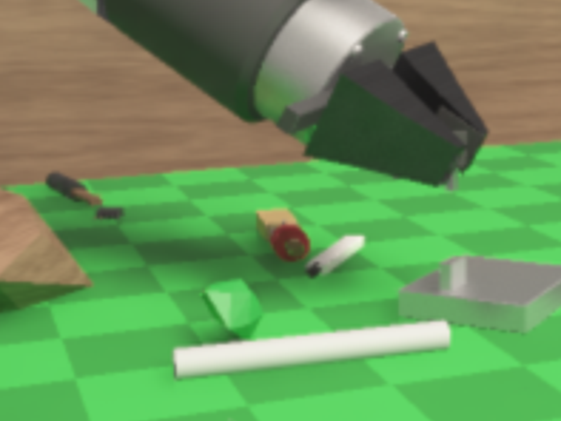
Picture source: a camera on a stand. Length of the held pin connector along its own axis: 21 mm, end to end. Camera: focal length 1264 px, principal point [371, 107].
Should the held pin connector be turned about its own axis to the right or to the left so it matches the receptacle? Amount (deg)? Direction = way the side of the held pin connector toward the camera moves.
Hard to tell from this view: probably between 43° left and 14° right. A closer look or another angle would help.

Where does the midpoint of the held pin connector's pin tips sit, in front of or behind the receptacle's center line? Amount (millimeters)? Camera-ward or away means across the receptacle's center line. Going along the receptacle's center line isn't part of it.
Can't tell exactly from this view: probably between 13.0 mm in front and 4.0 mm behind. A closer look or another angle would help.

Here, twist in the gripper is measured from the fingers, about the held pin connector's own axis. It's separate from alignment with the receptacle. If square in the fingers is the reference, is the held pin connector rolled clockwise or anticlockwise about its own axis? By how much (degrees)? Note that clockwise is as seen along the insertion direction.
Hard to tell from this view: probably between 41° clockwise and 17° anticlockwise. A closer look or another angle would help.

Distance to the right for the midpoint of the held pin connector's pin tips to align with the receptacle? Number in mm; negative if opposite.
-0.1

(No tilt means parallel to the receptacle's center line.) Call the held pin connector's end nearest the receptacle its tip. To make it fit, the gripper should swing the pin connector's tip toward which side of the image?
Right

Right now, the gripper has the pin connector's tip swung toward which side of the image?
Left

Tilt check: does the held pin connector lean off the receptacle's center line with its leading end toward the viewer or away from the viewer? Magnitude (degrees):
Unclear from this view: somewhere between 14° toward and 16° away. A closer look or another angle would help.
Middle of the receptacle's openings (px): [452, 259]
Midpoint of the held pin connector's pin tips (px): [451, 191]
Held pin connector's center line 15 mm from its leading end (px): [454, 148]
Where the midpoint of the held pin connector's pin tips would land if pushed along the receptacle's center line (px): [452, 261]
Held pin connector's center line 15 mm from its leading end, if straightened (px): [450, 149]
